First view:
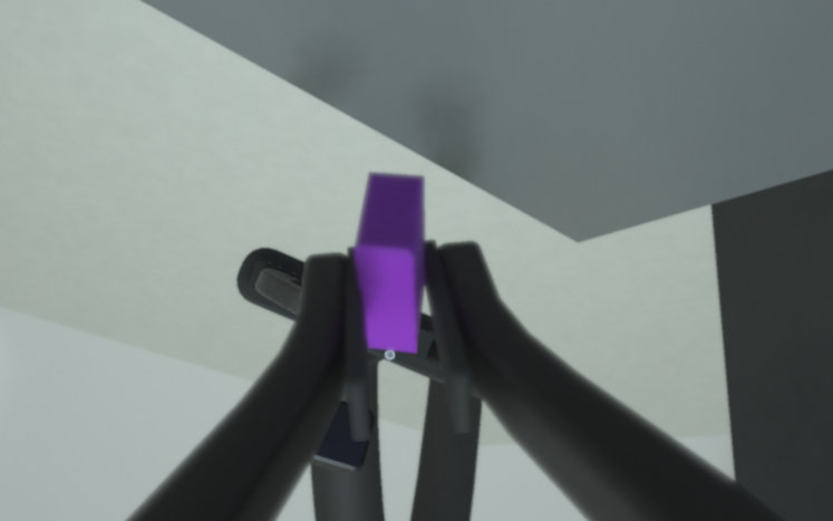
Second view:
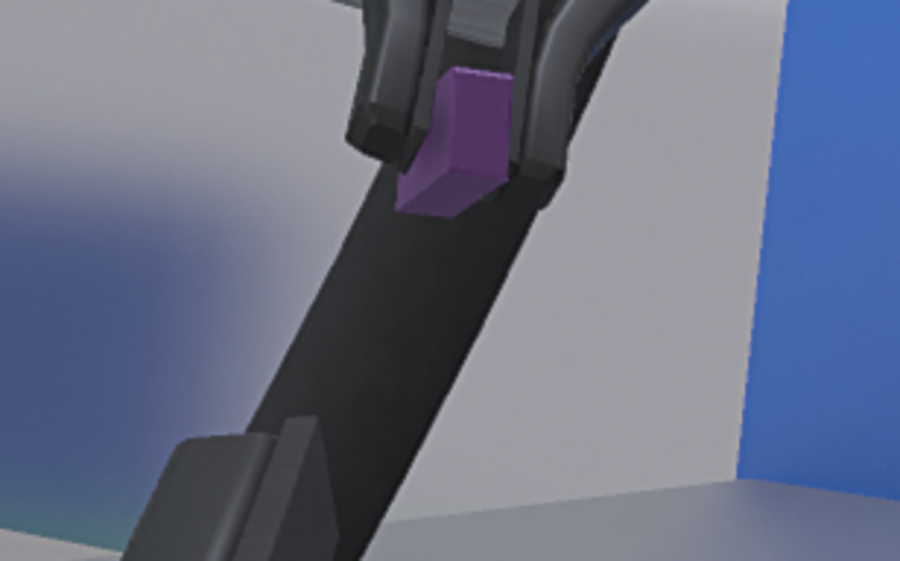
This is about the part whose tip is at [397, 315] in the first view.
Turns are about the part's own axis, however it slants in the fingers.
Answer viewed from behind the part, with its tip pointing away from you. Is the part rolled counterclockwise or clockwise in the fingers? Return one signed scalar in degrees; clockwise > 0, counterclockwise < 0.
12.2
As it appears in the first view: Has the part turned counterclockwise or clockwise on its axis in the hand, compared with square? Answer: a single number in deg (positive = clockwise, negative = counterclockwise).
12.2
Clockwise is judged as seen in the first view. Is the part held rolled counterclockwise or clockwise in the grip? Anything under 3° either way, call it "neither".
clockwise
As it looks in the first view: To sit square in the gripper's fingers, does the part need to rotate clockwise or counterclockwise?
counterclockwise
